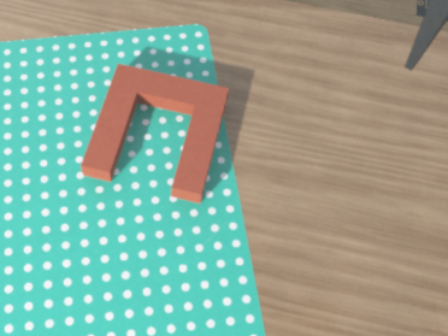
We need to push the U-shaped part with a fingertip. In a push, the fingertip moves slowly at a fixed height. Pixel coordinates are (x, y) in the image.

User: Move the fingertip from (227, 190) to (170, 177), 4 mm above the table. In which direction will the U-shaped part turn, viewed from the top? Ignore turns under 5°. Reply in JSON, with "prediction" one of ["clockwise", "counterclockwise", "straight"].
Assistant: {"prediction": "clockwise"}
